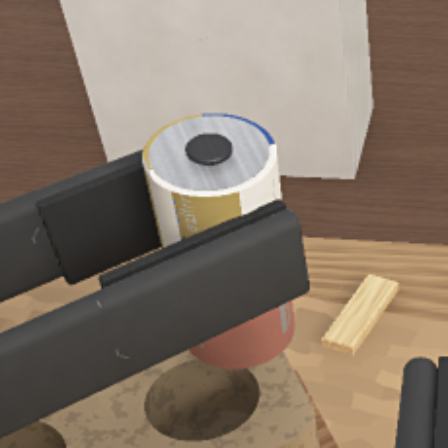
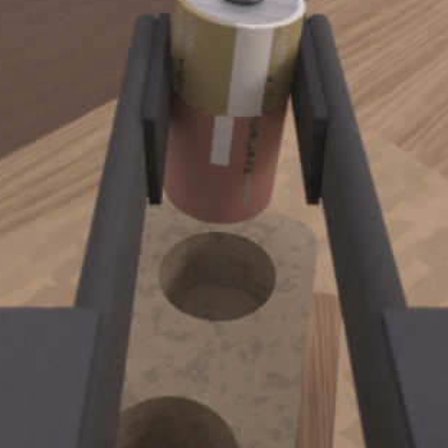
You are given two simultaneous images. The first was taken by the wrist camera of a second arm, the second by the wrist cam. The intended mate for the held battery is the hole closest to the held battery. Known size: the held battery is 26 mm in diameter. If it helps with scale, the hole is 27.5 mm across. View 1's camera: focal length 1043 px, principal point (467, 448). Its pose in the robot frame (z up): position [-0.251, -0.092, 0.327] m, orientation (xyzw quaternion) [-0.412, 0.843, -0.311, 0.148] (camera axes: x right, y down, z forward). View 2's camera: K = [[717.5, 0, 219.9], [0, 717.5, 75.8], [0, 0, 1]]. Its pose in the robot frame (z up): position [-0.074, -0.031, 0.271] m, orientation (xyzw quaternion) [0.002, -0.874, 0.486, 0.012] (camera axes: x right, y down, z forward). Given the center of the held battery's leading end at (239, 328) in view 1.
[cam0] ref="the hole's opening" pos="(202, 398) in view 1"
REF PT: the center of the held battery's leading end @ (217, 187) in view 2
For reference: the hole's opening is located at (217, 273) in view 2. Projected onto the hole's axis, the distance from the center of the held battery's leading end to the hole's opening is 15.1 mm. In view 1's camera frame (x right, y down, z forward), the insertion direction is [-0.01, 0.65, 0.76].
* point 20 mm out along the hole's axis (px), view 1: (185, 337)
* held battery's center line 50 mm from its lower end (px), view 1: (209, 151)
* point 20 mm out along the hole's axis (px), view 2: (219, 209)
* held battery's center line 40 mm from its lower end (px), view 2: (236, 39)
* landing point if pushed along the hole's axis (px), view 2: (216, 233)
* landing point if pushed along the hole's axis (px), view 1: (249, 374)

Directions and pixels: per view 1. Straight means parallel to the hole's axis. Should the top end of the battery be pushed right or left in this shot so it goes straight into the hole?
Left.

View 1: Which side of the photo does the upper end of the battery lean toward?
The right.

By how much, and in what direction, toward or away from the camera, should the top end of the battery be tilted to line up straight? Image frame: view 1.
3.9° away from the camera

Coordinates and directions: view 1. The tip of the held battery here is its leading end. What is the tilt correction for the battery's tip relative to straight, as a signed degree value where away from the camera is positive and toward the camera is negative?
-3.9°

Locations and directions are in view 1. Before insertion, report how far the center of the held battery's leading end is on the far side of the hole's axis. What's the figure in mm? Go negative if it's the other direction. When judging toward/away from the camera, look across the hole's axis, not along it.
4.6

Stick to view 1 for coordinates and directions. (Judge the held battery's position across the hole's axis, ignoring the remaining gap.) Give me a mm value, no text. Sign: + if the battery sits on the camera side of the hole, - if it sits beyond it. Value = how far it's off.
-4.6
